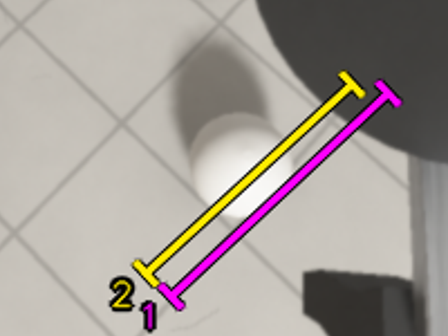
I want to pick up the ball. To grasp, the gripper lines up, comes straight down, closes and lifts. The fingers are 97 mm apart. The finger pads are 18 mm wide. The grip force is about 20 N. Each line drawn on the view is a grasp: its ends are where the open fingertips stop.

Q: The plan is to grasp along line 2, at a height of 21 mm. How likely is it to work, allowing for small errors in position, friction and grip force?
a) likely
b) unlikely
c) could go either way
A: a
